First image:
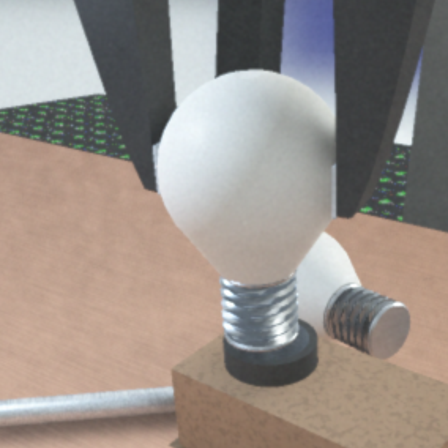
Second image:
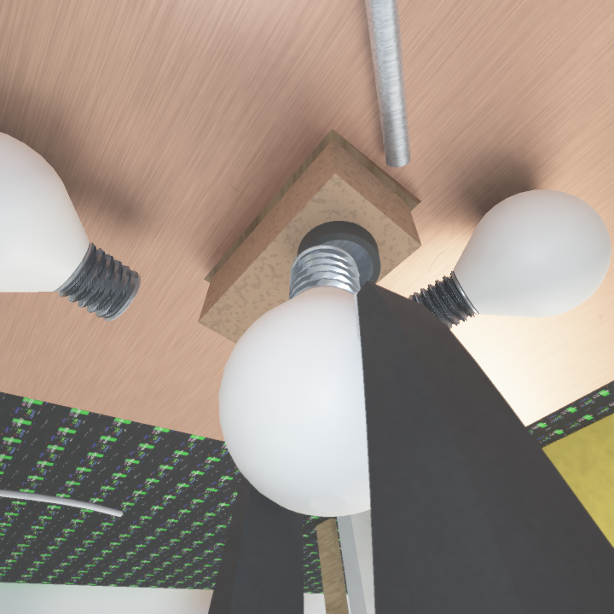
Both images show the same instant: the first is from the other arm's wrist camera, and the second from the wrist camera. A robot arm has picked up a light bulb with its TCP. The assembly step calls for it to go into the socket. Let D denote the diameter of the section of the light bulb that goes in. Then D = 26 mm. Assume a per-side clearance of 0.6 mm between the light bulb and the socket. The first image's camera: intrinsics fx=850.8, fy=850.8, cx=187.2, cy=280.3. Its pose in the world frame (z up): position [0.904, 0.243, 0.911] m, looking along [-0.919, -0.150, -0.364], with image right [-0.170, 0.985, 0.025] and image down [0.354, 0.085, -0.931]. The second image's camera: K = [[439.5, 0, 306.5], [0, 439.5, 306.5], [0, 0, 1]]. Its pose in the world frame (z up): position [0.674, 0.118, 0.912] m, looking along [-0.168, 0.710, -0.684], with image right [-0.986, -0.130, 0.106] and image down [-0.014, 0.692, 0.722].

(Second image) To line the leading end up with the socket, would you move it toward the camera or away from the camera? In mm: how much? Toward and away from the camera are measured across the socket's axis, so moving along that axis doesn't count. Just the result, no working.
Away, 3 mm

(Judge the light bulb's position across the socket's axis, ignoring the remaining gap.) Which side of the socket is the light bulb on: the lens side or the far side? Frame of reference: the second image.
the lens side

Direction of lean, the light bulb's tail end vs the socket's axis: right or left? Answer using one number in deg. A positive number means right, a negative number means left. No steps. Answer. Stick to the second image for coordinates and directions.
0.0
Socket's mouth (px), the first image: (270,338)
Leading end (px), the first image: (261,333)
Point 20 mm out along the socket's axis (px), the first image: (267,288)
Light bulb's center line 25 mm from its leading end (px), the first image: (257,268)
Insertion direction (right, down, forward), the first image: [0.09, 0.88, 0.47]
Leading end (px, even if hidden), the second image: (324,271)
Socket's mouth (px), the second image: (338,269)
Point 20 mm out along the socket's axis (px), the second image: (340,302)
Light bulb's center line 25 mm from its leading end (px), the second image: (325,315)
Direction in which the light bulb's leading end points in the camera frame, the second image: [0.02, -0.65, 0.76]
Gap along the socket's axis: 6 mm
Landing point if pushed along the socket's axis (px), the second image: (324,262)
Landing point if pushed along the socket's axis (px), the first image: (261,347)

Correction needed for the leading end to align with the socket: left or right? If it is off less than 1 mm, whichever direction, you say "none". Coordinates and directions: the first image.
Right

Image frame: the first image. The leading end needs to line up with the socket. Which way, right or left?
Right
